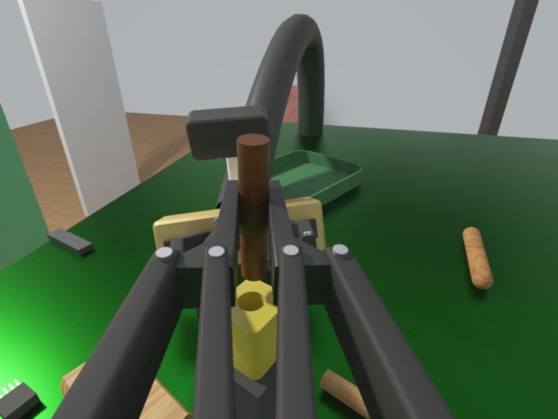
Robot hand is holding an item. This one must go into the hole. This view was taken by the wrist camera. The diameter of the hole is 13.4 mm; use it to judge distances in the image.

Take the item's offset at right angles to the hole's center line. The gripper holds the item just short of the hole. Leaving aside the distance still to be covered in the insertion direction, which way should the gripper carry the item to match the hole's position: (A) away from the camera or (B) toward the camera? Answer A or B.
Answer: B
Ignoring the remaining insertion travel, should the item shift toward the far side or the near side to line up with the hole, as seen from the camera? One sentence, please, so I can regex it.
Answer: It should shift toward the near side.
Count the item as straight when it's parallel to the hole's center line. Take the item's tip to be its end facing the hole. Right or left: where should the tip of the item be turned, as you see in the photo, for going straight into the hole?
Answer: right
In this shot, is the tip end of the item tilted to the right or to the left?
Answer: It's tilted to the left.
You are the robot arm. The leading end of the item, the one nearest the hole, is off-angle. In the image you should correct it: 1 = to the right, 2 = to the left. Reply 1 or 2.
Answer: 1
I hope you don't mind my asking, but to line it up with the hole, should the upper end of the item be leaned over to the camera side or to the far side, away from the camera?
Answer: Far side
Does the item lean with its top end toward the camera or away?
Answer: toward
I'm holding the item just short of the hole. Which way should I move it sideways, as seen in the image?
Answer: Left.
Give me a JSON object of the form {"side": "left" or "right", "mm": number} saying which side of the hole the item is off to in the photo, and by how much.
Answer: {"side": "right", "mm": 2.1}
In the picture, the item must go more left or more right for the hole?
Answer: More left
